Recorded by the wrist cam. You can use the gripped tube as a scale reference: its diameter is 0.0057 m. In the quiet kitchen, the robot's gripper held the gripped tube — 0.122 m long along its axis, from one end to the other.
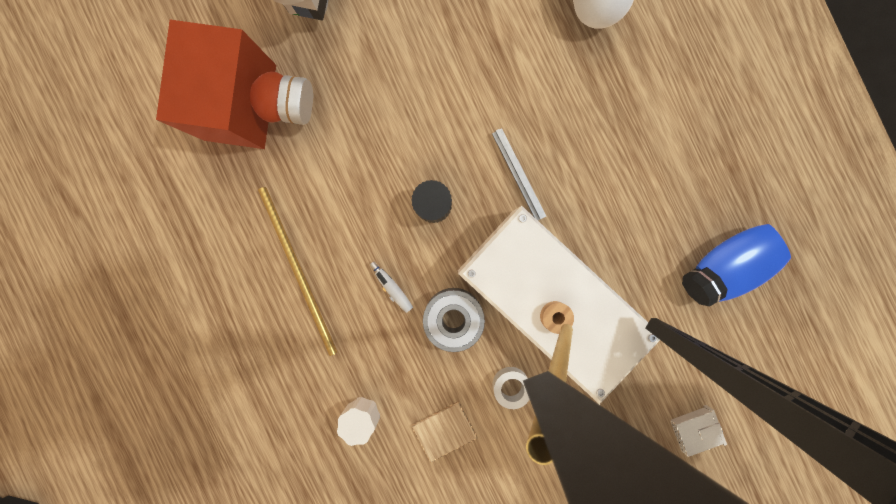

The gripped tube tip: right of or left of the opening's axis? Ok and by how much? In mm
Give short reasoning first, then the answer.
Tip at (566, 329), opening at (558, 318)
Gap along the axis ≈ 29.0 mm
Pushed straight in, it lands at (551, 318)
Its miss has a component of 7.0 px left
Scale that way ≈ 1.78 px/mm
Offset = 7.0 / 1.78 = 3.9 mm
So: Left, 3.9 mm
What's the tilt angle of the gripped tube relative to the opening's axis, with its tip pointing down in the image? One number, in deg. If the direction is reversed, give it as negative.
+1
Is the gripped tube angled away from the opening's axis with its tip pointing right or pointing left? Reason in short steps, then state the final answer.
Tip at (566, 329)
50 mm back along its center line: (561, 354)
If it were straight, that would be at (608, 359)
The difference has a component of 44.2 px left
At about 2.78 px/mm, that's 44.2 / 2.78 = 15.9 mm
Its back end leans asin(15.9 / 50) = 19° that way, so its tip points right
So: Right
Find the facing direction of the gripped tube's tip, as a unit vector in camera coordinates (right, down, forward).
[0.33, 0.01, 0.94]
